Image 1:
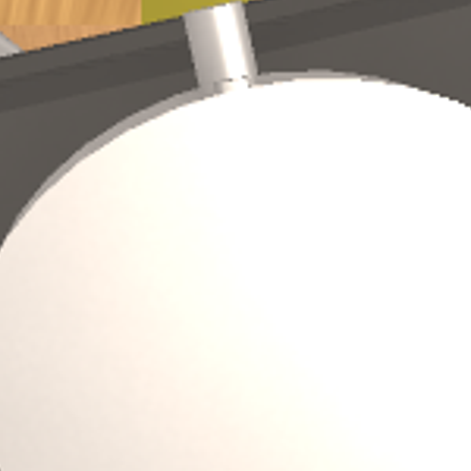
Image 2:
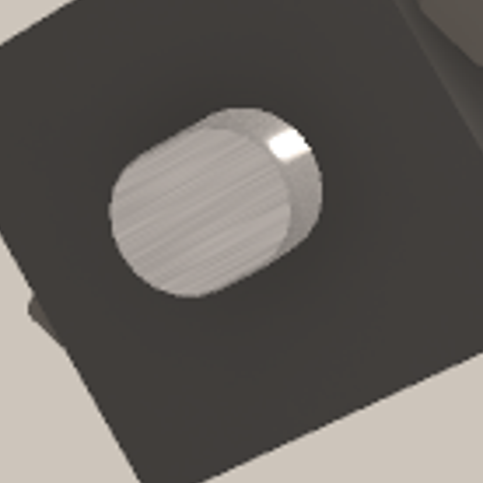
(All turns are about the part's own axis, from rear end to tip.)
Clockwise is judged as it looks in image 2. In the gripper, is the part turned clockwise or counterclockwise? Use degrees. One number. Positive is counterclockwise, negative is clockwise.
-10
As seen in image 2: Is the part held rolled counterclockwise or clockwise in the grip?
Clockwise
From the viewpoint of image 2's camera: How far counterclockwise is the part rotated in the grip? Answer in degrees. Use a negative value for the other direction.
-10
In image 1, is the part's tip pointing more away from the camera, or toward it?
Away
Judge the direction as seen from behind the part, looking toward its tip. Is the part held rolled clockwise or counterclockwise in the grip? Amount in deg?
10 deg counterclockwise
